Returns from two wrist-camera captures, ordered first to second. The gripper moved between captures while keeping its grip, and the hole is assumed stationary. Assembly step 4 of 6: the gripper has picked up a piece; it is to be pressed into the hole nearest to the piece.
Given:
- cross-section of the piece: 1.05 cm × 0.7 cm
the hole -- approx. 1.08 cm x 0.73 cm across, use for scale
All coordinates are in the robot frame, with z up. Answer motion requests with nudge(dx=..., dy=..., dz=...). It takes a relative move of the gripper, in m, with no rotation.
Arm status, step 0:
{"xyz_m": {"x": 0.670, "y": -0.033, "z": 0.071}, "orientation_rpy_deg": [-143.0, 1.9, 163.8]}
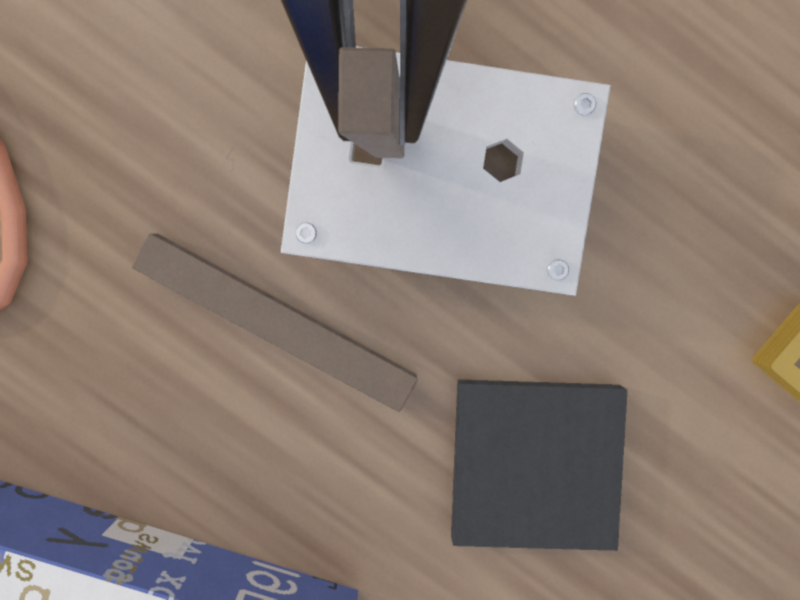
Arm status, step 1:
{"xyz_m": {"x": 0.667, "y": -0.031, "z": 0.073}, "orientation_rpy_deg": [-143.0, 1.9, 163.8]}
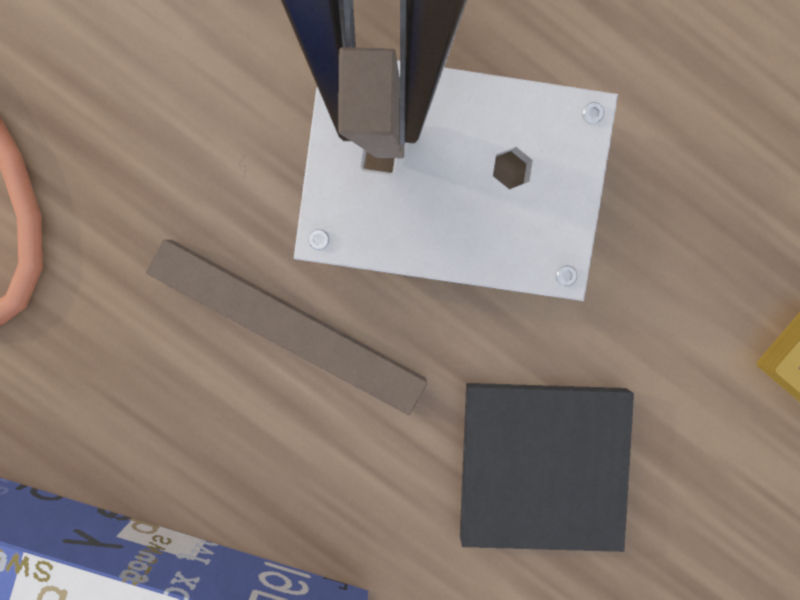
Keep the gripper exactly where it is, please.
nudge(dx=0.000, dy=0.000, dz=0.000)
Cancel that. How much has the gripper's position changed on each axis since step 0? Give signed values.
{"x": -0.003, "y": 0.002, "z": 0.002}
